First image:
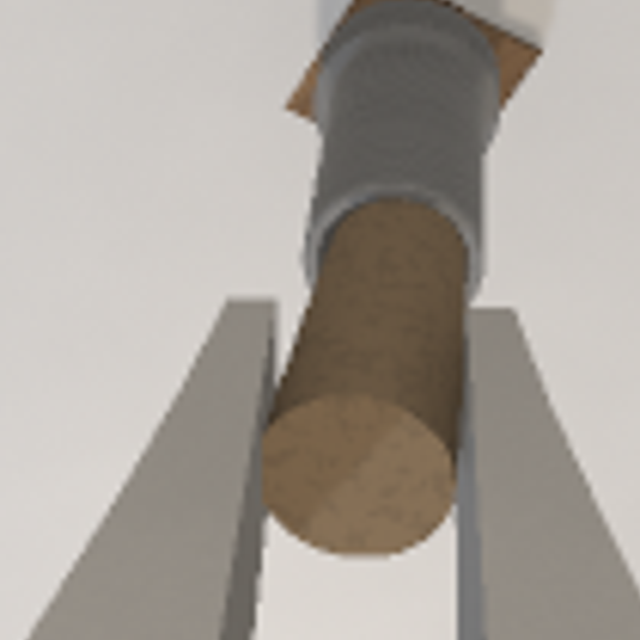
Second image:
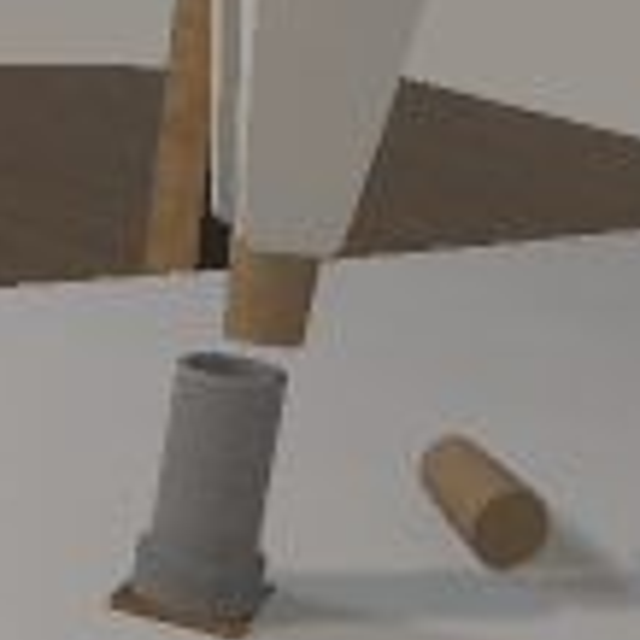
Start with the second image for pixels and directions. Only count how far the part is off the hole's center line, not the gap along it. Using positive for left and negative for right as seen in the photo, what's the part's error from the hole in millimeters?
-4.5 mm
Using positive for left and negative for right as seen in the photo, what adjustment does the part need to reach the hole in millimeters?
+4.5 mm
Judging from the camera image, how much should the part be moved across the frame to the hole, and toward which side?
4.5 mm toward the left
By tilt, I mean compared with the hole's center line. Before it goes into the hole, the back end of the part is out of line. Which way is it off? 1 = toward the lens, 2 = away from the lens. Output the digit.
2
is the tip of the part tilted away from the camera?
no
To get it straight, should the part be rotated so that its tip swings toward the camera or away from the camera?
Away from the camera
